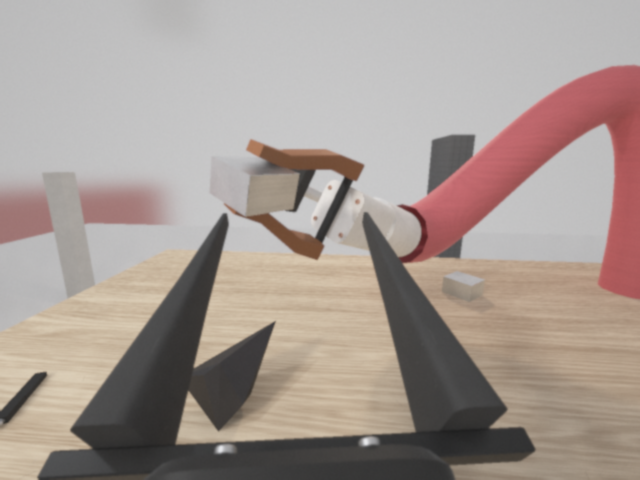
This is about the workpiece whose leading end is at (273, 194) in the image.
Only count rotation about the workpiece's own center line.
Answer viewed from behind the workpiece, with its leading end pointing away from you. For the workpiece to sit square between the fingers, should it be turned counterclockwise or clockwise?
Counterclockwise
